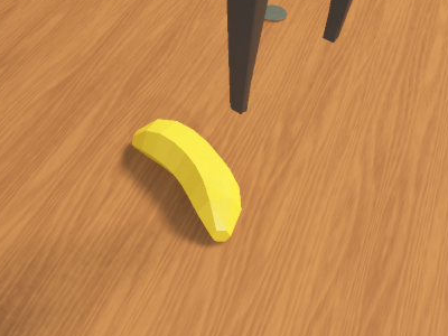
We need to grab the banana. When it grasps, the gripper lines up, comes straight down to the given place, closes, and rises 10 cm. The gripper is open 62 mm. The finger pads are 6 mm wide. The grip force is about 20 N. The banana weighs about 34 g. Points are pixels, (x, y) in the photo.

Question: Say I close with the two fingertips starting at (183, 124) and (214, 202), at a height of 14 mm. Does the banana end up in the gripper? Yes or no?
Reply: No
